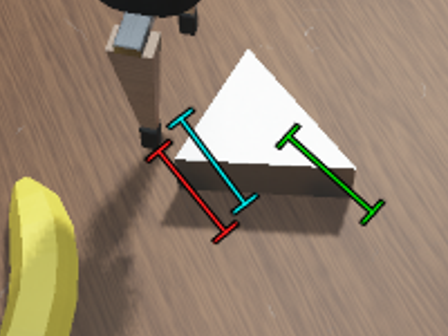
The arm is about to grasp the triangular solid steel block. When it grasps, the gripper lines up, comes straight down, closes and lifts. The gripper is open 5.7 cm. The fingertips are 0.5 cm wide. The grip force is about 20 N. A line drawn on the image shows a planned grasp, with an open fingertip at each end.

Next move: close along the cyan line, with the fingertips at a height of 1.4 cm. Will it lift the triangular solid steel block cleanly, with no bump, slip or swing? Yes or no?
No
